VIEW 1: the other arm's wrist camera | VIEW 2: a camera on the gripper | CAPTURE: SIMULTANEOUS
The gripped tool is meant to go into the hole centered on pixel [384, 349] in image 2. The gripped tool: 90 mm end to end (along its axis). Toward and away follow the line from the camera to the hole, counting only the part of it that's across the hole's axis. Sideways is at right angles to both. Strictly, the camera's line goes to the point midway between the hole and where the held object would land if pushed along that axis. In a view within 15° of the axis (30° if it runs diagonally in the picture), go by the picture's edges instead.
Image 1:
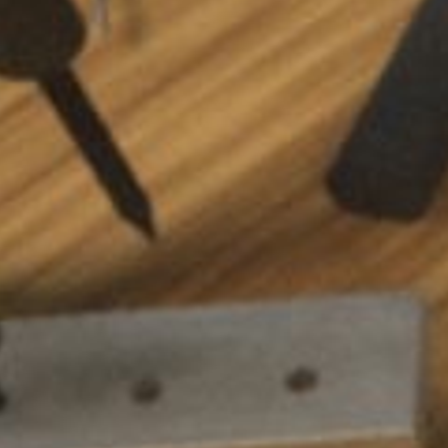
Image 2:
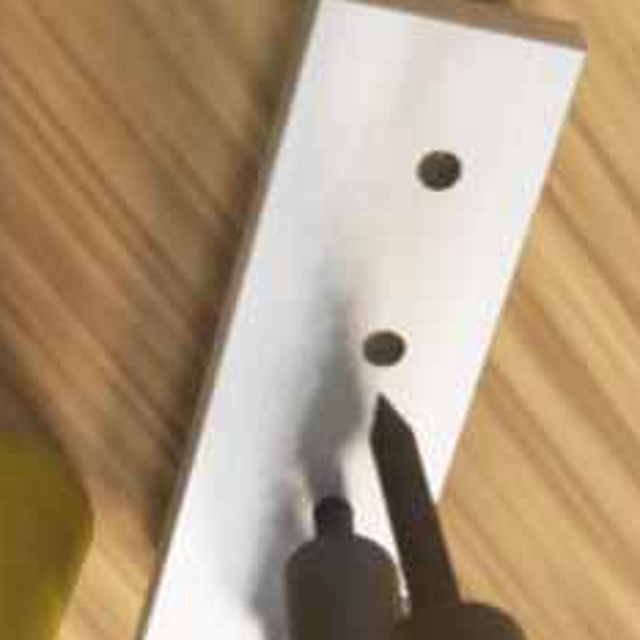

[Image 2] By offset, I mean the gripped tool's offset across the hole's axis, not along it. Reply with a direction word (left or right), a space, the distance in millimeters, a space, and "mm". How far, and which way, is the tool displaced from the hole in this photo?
left 1 mm
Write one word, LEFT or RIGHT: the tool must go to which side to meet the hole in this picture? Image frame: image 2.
RIGHT
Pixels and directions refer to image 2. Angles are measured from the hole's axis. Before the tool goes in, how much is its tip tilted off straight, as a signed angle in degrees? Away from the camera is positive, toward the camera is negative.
-5°
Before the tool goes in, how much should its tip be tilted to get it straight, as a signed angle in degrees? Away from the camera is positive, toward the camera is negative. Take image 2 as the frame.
+5°
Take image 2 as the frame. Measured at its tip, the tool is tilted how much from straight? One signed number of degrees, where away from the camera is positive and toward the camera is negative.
-5°
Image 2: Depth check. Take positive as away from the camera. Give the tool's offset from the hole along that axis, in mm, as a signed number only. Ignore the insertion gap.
-9
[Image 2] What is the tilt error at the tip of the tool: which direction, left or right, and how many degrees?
Left, 3°
